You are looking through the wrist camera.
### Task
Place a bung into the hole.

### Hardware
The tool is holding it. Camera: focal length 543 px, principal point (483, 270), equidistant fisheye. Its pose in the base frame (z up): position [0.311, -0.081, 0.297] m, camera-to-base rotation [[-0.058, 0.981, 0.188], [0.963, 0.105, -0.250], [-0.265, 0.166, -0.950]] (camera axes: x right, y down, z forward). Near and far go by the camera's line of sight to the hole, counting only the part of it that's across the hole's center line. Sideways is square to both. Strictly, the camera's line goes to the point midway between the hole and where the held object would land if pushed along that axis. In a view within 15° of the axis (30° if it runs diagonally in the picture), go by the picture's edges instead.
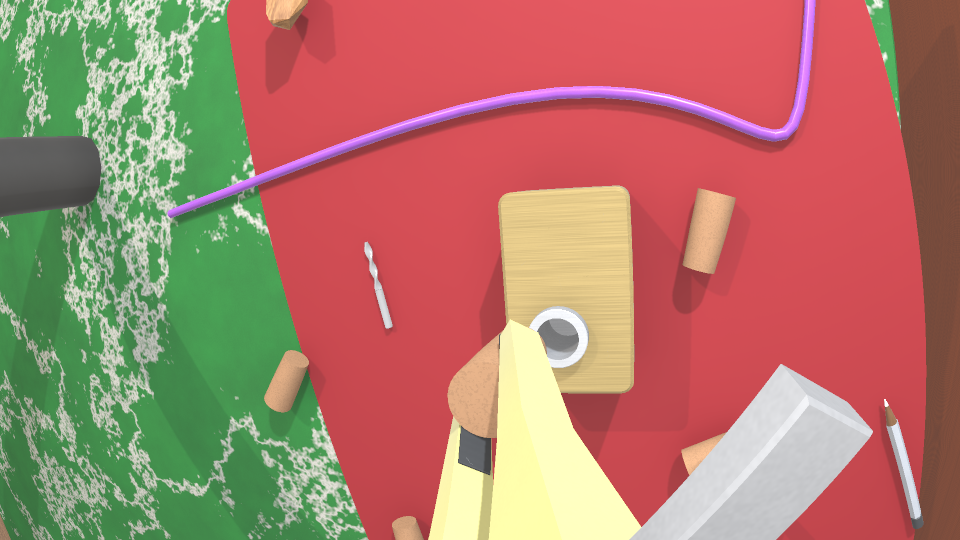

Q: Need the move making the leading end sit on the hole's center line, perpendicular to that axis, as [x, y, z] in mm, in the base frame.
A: [18.9, 3.2, 0.0]
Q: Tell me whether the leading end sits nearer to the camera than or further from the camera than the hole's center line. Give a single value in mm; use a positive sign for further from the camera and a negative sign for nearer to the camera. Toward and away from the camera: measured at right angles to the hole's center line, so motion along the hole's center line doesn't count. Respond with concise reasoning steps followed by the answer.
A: Leading end at (519, 352), hole at (557, 339)
Gap along the axis ≈ 78.6 mm
Pushed straight in, it lands at (554, 299)
Its miss has a component of 33.7 px nearer to the camera
Scale that way ≈ 2.07 px/mm
Offset = 33.7 / 2.07 = 16.3 mm
Answer: -16.3
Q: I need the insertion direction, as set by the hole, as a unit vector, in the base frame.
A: [0.00, 0.00, -1.00]
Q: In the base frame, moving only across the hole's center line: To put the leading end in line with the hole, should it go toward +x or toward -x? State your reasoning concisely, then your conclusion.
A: Move to the right ≈ 10.2 mm, along [0.38, 0.92, 0.00]
Move further from the camera ≈ 16.3 mm, along [0.92, -0.38, 0.00]
x: 10.2 × 0.38 + 16.3 × 0.92 = 18.9 mm
Answer: +x
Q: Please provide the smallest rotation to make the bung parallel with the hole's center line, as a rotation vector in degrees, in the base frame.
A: [0, 0, 0]
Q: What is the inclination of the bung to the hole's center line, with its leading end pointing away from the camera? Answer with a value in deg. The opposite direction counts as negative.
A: 0
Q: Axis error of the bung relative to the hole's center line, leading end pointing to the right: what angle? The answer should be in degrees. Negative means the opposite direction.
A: 0
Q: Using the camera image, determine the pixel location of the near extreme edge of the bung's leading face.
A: (532, 329)
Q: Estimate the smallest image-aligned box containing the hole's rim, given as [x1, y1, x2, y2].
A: [535, 318, 578, 359]
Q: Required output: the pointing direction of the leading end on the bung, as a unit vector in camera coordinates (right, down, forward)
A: [0.26, -0.17, 0.95]
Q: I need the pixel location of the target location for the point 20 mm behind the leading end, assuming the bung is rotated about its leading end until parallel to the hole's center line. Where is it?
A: (505, 373)
